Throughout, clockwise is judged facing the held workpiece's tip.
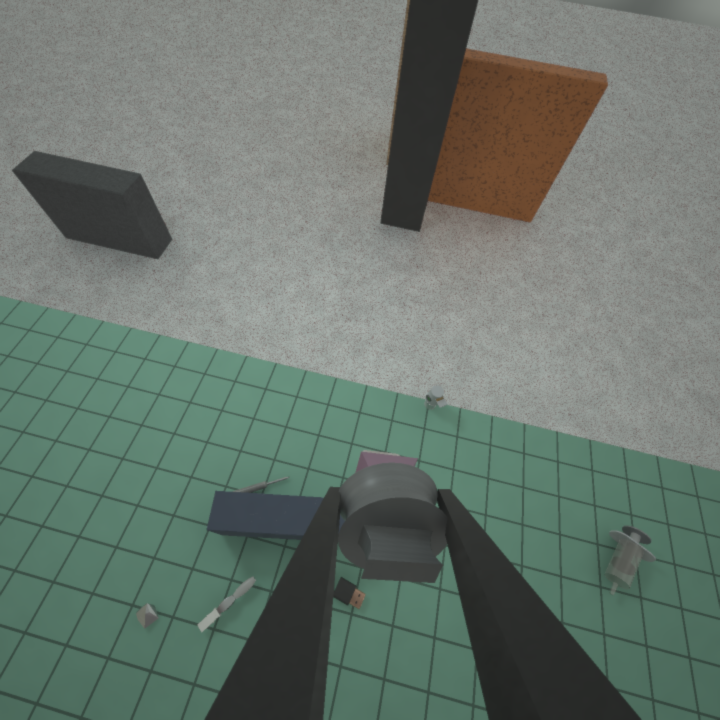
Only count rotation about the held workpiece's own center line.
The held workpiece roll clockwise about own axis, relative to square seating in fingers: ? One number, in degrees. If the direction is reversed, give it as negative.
-12
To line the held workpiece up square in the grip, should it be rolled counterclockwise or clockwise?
Clockwise
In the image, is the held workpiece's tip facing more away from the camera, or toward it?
Away
